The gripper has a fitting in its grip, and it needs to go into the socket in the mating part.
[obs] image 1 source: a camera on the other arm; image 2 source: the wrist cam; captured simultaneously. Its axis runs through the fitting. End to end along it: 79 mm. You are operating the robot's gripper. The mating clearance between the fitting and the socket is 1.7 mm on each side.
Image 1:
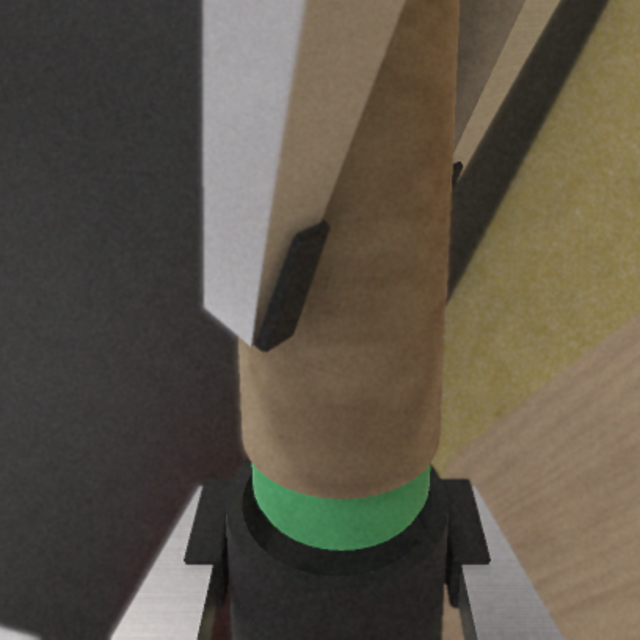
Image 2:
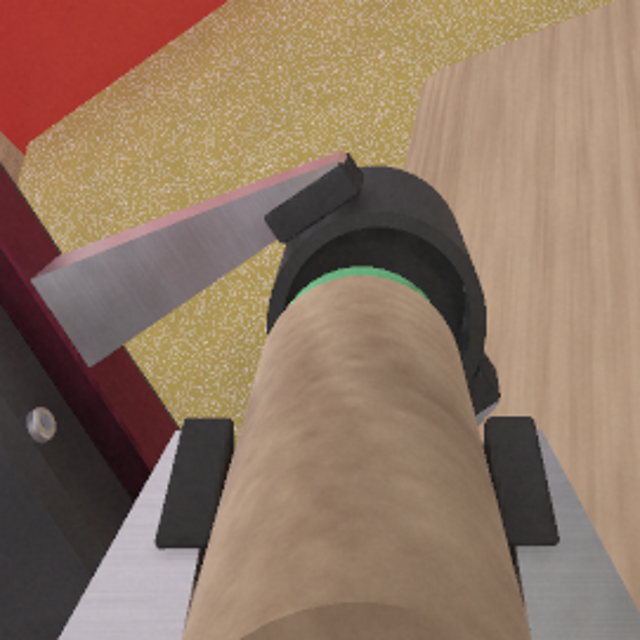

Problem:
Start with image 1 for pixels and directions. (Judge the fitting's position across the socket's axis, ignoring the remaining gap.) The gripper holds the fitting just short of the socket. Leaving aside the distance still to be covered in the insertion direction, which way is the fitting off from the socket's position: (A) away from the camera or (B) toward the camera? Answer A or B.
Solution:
B
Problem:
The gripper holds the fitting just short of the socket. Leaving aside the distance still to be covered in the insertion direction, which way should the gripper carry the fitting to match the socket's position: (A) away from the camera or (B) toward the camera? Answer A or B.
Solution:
A
